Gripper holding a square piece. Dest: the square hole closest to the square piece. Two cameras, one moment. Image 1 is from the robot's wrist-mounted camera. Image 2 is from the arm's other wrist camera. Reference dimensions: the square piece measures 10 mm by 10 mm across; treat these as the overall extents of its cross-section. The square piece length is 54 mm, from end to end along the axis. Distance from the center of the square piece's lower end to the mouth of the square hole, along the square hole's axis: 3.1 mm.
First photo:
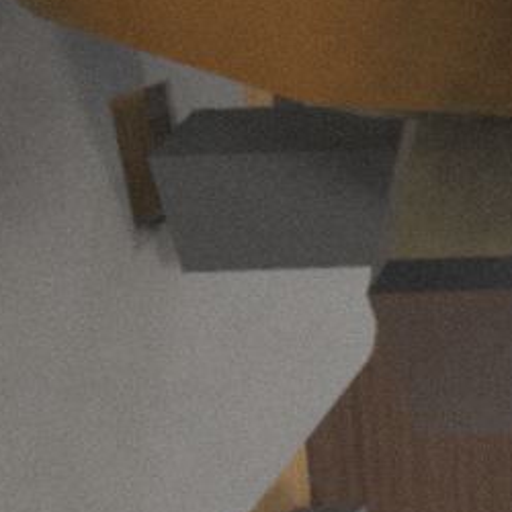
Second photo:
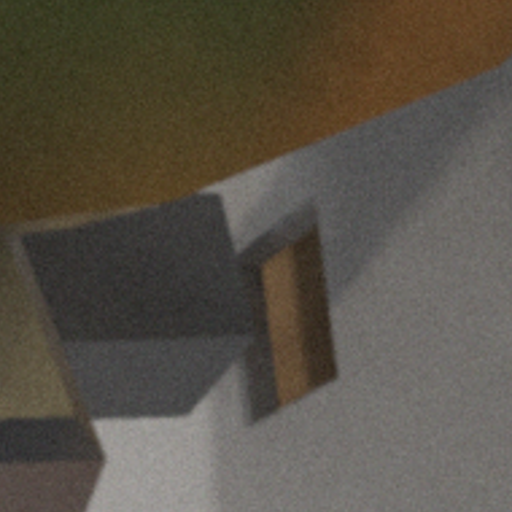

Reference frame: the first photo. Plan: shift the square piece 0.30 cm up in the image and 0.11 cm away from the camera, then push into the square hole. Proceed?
Not yet. Turn the square piece 12° clockwise, as seen from its back end. Then make that move, and guide it straight in.

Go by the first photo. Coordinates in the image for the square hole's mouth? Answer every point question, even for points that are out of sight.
[153, 154]

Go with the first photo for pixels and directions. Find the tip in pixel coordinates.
[188, 189]

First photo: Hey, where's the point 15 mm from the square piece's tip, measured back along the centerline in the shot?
[371, 183]

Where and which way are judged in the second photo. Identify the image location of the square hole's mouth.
[278, 317]

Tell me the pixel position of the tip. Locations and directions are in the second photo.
[203, 307]

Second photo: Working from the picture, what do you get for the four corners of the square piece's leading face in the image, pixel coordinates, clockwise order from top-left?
[220, 192], [256, 336], [187, 416], [157, 282]

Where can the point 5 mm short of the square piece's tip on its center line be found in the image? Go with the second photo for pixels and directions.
[123, 310]

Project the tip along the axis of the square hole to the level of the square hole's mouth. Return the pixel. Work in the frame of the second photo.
[253, 306]

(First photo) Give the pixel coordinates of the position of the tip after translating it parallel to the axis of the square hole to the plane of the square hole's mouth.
[150, 191]
